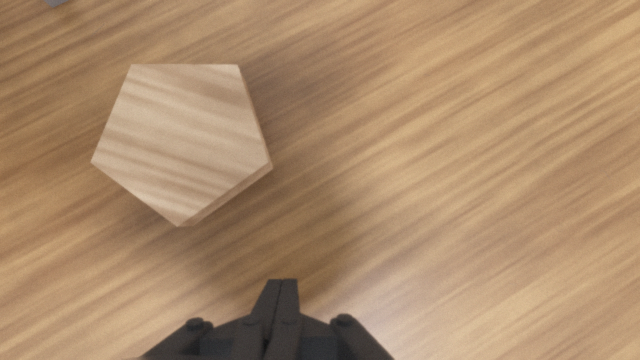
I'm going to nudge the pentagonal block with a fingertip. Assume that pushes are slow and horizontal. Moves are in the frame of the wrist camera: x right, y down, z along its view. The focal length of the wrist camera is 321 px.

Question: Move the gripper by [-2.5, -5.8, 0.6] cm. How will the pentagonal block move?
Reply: It slides, and turns counterclockwise by about 20° (seen from above).
